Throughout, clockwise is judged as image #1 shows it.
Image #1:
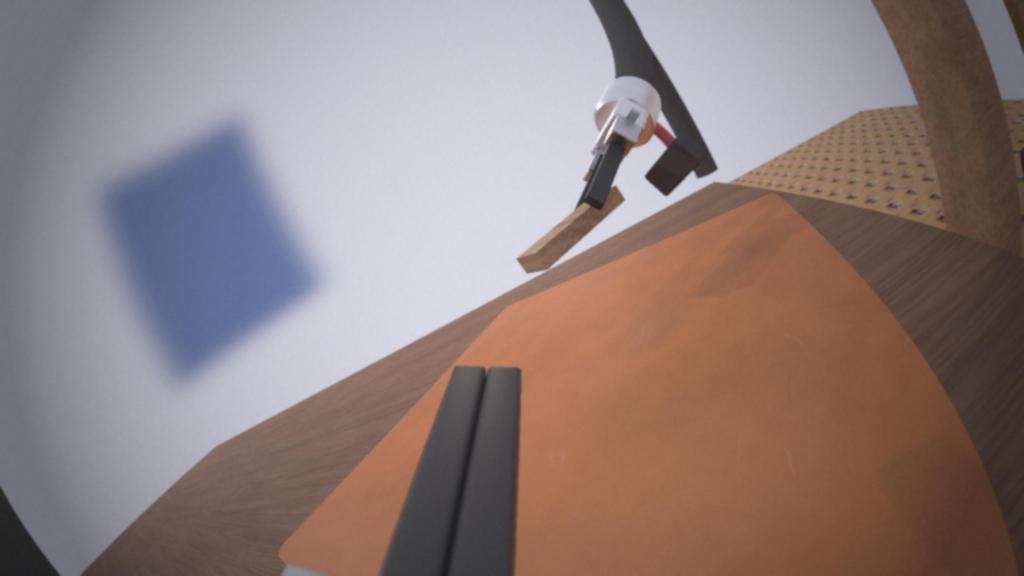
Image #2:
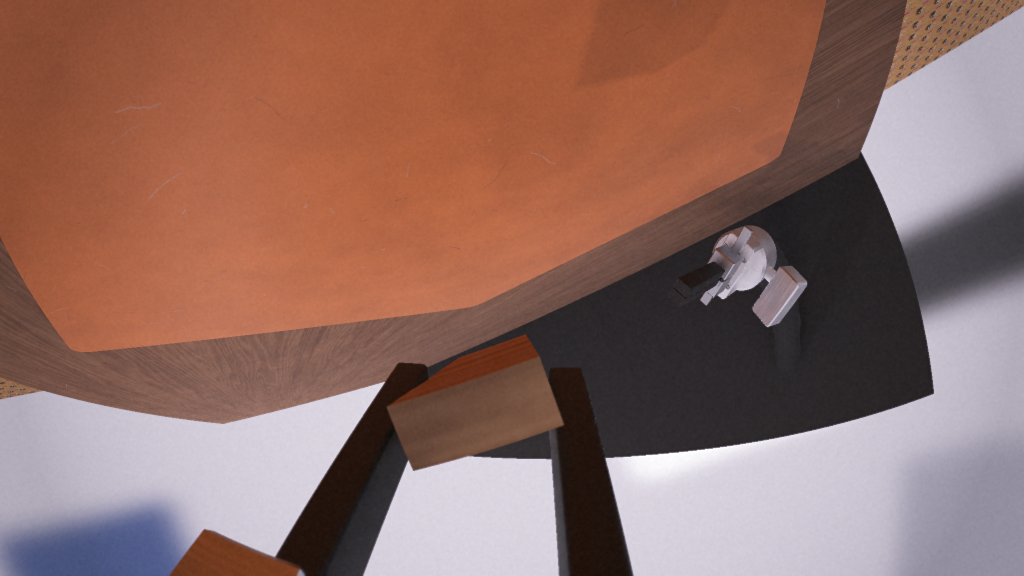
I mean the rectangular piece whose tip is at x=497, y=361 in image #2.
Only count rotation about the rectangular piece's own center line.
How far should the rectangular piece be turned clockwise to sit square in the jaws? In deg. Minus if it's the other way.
-20
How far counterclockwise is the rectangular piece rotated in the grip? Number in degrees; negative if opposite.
-20
